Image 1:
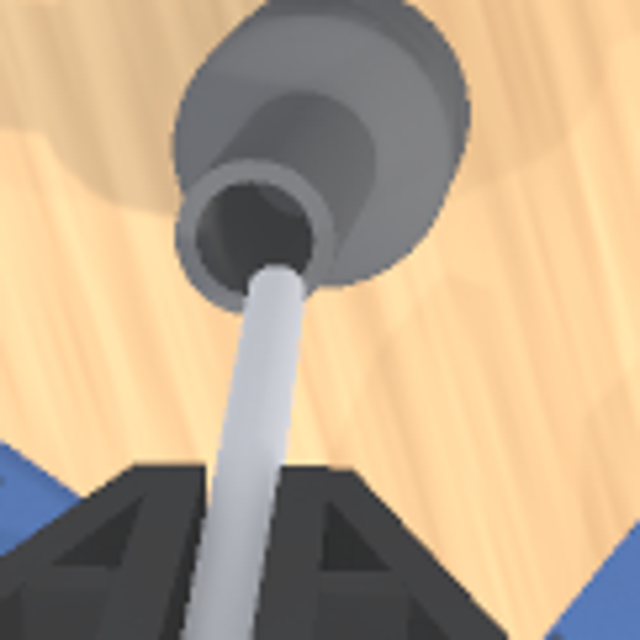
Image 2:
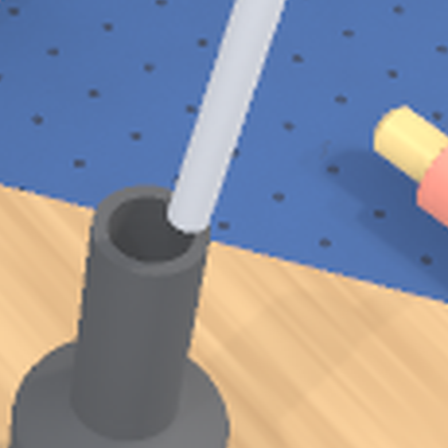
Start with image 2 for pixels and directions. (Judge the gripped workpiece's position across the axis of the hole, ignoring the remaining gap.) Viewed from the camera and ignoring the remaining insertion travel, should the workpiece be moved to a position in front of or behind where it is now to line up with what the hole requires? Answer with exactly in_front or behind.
behind
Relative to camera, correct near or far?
Far
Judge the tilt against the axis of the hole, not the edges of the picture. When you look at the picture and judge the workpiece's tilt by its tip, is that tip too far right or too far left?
The tip is too far left.
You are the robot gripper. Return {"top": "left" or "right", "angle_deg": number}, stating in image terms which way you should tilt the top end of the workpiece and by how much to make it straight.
{"top": "left", "angle_deg": 6}
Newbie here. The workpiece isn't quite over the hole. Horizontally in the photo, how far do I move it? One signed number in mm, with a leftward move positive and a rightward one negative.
+3.9 mm
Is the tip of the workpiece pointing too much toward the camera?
Yes
